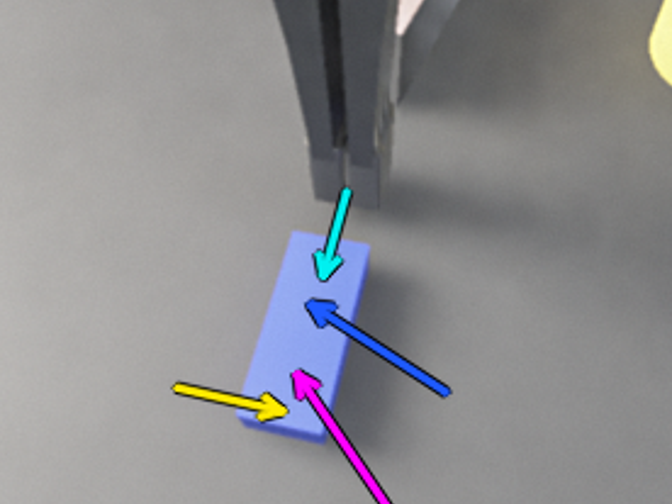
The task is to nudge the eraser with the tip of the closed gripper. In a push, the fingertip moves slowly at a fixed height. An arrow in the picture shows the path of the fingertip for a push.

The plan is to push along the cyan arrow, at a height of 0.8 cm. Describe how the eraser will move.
It slides along with almost no turn.
